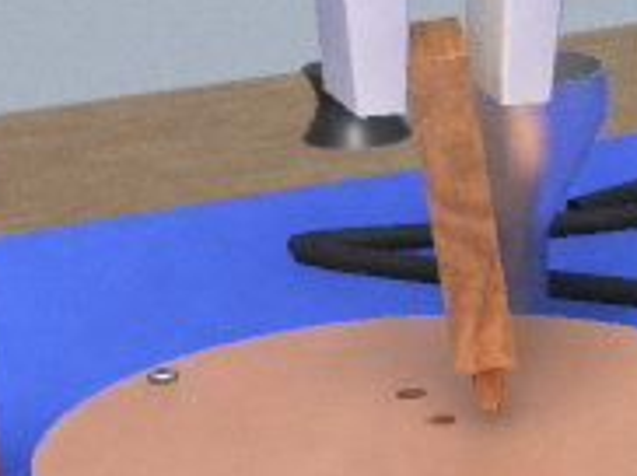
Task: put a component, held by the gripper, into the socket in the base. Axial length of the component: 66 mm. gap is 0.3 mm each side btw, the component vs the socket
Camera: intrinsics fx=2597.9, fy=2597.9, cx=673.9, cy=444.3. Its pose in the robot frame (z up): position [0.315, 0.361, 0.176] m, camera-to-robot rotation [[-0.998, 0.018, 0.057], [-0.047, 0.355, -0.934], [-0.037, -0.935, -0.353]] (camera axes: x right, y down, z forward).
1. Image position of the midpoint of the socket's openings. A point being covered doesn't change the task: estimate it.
[426, 406]
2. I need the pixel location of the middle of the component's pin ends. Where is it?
[489, 388]
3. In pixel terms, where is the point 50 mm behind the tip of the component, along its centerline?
[446, 127]
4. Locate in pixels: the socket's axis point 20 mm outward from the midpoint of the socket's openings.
[418, 304]
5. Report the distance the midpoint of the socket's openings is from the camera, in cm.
48.7 cm
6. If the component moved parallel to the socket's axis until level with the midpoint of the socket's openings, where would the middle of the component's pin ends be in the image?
[490, 409]
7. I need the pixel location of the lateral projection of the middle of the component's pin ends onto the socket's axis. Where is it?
[424, 385]
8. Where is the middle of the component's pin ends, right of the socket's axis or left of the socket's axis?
Right
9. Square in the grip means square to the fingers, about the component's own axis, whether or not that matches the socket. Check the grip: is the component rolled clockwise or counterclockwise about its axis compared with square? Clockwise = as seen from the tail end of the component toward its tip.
Clockwise
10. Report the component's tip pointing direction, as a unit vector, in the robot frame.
[-0.09, -0.03, -1.00]
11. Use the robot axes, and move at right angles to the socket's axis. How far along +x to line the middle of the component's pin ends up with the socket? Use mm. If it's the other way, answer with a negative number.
+12.3
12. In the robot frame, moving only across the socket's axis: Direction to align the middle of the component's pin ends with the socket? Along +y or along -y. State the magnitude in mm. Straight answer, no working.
-y, 2.3 mm
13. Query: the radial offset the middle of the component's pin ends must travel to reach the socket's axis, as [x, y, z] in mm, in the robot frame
[12.3, -2.3, 0.0]
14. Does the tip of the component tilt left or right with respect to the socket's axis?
Right
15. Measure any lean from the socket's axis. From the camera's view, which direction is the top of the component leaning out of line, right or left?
Left
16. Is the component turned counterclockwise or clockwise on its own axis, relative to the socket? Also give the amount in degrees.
Clockwise, 17.7°
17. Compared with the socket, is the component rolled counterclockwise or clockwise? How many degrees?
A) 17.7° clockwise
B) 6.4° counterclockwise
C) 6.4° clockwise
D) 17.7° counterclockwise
A
